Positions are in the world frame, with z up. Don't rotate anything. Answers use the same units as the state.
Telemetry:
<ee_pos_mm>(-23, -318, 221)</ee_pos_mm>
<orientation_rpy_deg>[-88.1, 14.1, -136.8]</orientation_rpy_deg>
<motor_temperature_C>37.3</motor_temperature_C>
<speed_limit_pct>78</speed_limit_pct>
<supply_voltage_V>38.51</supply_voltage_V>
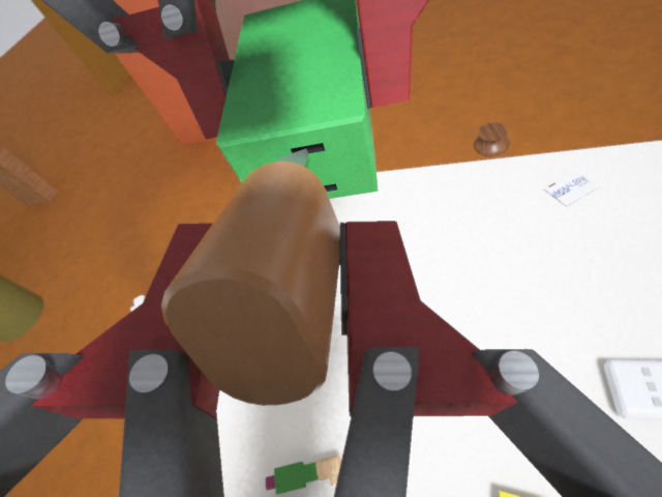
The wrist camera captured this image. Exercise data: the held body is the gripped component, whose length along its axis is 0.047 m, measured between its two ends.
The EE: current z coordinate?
221 mm
